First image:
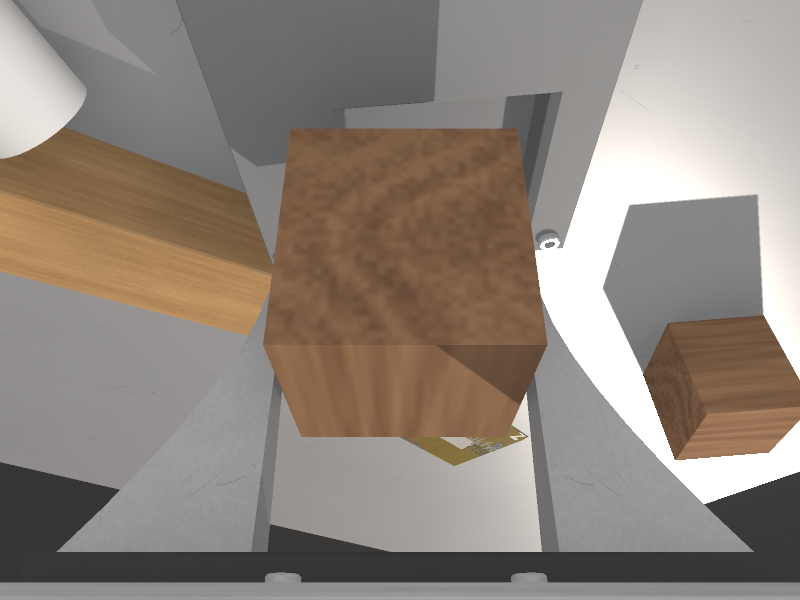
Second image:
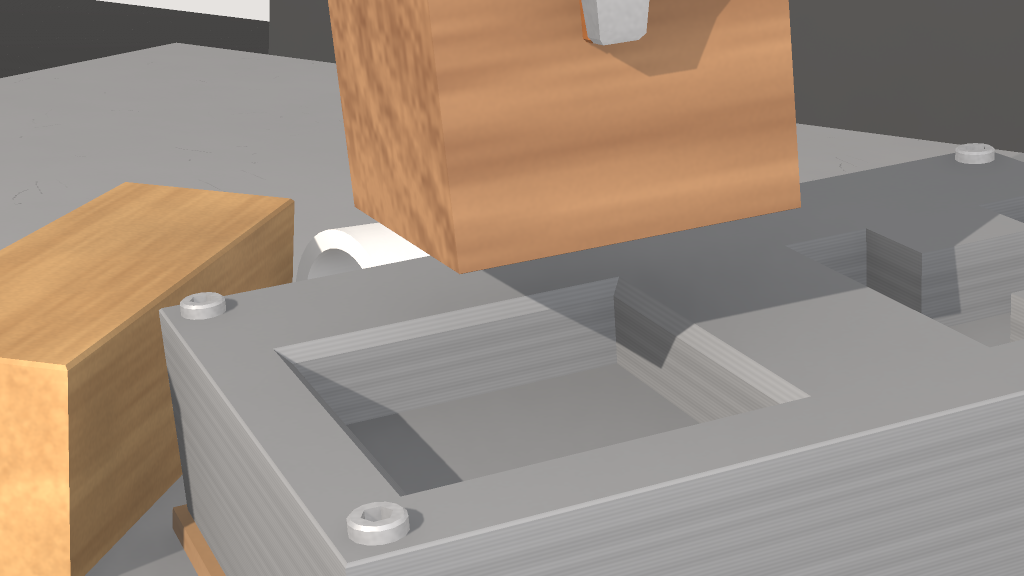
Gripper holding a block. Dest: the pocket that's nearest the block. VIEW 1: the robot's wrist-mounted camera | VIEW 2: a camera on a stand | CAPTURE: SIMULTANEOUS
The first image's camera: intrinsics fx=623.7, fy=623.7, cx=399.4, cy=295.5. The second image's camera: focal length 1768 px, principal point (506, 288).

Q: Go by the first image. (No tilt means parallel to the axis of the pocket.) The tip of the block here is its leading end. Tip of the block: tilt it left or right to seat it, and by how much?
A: Left by 4°
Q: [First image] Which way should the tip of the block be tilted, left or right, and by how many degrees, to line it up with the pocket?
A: Left, 4 degrees
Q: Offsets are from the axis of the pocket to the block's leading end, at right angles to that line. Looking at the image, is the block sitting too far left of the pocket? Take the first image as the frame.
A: Yes
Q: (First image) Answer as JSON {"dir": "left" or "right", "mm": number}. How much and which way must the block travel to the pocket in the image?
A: {"dir": "right", "mm": 10.6}
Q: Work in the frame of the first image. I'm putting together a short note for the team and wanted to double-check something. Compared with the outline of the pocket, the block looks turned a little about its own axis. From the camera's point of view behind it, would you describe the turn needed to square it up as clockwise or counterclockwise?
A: Counterclockwise
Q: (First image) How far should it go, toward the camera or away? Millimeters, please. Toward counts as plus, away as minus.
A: -13.0 mm
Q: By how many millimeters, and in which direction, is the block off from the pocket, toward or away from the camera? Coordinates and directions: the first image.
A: 13.0 mm toward the camera
